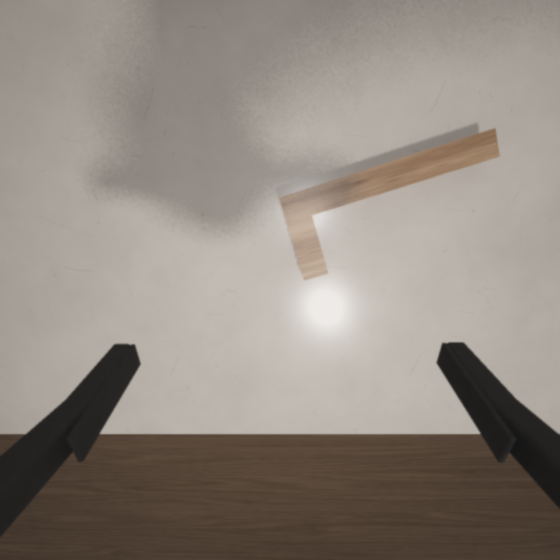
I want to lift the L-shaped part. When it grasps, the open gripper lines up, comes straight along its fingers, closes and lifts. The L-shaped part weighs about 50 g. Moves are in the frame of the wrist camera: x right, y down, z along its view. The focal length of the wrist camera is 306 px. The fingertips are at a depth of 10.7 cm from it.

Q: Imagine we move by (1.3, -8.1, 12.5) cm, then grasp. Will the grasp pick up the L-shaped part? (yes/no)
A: yes

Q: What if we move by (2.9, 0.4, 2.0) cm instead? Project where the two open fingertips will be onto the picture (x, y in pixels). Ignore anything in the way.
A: (230, 351) and (484, 350)

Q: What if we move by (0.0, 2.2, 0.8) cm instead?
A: (148, 406) and (427, 406)

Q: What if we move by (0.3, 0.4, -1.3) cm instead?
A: (128, 376) and (470, 375)
